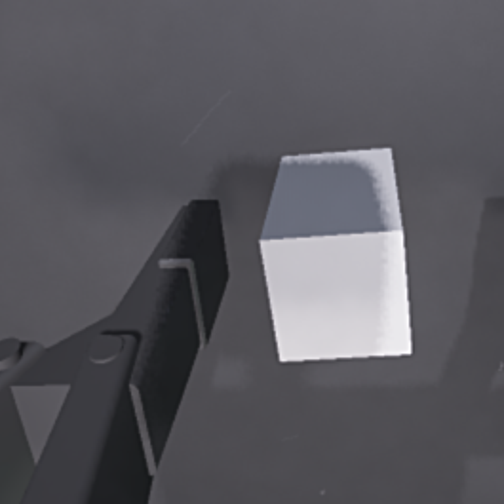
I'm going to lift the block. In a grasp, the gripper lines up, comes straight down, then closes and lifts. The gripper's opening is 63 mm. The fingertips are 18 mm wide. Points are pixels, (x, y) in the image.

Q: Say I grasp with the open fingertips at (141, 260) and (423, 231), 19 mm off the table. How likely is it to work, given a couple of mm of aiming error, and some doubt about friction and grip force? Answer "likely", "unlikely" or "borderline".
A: likely
